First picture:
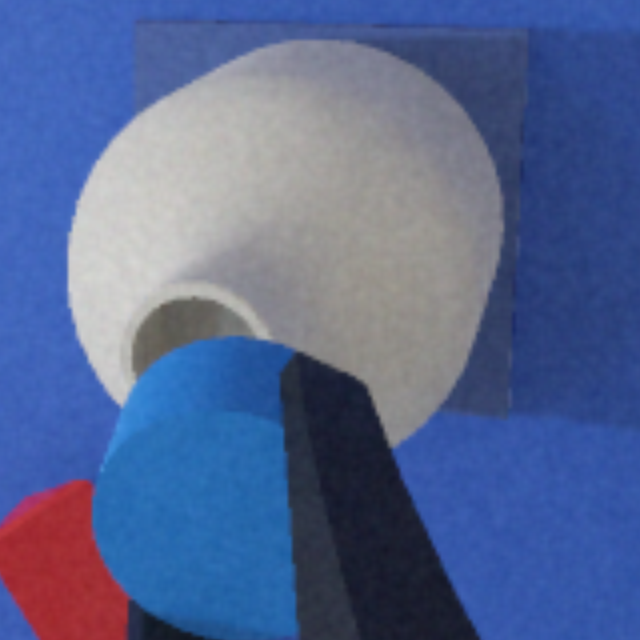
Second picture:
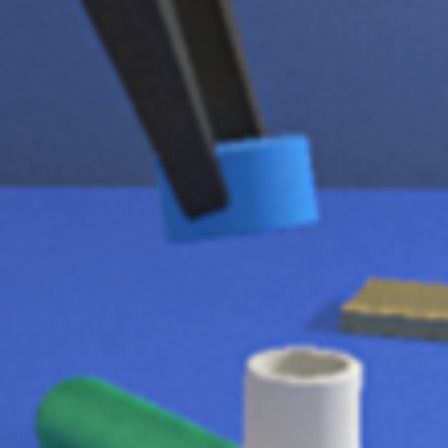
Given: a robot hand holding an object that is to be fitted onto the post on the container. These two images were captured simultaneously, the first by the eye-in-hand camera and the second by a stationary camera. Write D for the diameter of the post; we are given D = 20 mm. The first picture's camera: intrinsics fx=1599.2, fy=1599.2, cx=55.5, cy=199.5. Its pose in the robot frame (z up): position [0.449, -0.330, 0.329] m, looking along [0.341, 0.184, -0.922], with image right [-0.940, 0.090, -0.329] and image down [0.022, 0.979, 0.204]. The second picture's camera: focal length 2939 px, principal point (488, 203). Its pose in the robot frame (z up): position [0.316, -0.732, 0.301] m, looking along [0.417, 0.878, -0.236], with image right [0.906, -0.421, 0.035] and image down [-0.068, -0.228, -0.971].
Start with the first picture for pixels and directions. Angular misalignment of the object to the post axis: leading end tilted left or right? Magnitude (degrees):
left, 6°

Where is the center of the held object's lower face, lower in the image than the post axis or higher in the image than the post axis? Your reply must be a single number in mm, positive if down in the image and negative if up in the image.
0

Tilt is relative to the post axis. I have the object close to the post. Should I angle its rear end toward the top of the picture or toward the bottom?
Top

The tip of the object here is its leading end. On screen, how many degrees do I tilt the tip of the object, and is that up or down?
12°, down

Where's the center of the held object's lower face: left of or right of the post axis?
right

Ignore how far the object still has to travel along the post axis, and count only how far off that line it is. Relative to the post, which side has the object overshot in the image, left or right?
Right
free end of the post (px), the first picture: (196, 363)
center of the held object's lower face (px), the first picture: (244, 447)
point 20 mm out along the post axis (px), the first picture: (150, 418)
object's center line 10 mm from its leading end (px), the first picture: (232, 503)
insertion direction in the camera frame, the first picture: [0.33, -0.20, 0.92]
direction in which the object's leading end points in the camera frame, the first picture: [0.22, -0.40, 0.89]
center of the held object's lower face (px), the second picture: (241, 230)
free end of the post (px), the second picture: (302, 364)
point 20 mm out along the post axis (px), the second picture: (305, 253)
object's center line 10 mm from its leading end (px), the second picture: (233, 172)
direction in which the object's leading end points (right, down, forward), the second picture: [0.13, 0.99, 0.08]
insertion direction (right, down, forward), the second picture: [-0.04, 0.97, 0.24]
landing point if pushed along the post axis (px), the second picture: (239, 368)
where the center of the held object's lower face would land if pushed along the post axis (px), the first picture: (291, 374)
